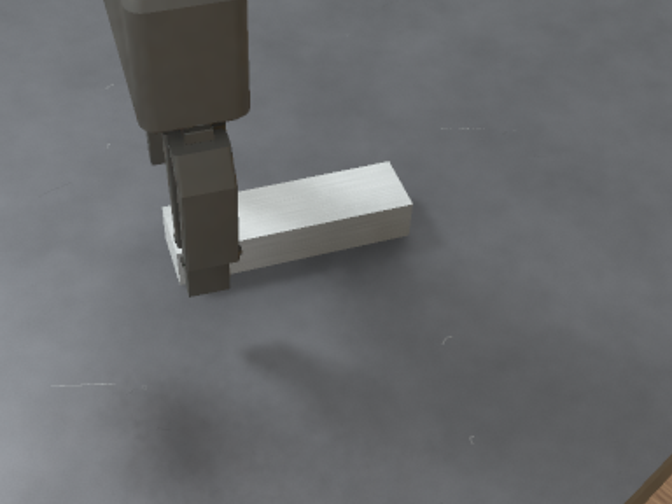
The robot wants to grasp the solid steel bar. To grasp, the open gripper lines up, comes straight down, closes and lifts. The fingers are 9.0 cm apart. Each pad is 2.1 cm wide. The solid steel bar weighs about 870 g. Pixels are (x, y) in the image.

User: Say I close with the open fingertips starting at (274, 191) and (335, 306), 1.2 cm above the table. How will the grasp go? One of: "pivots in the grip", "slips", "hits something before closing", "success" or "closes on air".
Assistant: success
